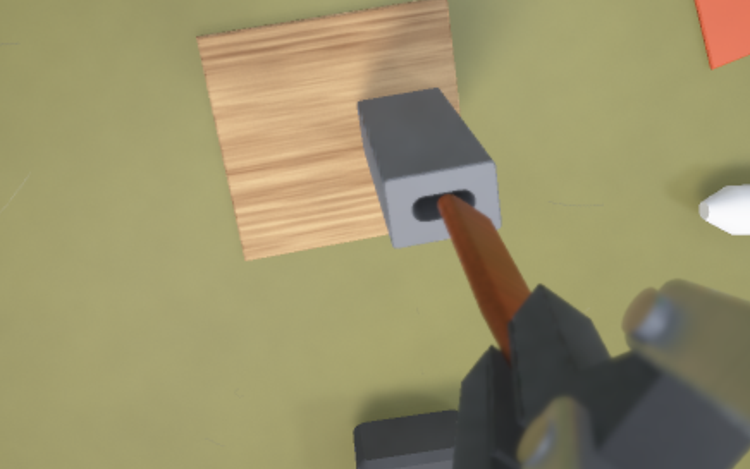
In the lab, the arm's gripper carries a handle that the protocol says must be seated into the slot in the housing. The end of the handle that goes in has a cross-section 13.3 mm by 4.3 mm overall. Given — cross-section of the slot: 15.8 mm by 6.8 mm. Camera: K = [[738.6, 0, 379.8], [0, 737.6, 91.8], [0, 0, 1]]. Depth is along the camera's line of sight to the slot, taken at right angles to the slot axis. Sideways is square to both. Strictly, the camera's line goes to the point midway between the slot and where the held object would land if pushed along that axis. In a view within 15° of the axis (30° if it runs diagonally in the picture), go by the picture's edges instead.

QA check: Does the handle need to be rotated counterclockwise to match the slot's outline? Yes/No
Yes
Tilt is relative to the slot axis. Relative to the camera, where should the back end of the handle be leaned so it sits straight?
Away from the camera
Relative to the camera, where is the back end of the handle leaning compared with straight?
Toward the camera
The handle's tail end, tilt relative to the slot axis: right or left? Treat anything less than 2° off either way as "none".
none
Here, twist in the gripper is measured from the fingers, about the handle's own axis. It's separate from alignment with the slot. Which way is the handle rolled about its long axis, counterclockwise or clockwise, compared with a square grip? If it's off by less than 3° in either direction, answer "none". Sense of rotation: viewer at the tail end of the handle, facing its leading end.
none
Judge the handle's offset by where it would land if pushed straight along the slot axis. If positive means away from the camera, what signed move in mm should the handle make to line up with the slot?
+8.3 mm
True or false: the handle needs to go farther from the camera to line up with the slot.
True
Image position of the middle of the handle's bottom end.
(461, 206)
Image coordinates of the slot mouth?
(443, 205)
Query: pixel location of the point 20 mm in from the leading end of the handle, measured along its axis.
(482, 251)
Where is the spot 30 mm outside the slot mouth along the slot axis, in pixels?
(474, 268)
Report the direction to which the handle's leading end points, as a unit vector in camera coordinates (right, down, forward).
[-0.09, -0.26, 0.96]
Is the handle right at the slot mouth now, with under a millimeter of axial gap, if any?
no
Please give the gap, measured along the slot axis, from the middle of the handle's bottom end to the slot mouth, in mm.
19.9
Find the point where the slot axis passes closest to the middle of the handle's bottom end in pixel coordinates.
(463, 244)
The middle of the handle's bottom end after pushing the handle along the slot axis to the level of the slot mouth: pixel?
(441, 171)
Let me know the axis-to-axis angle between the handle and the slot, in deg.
2
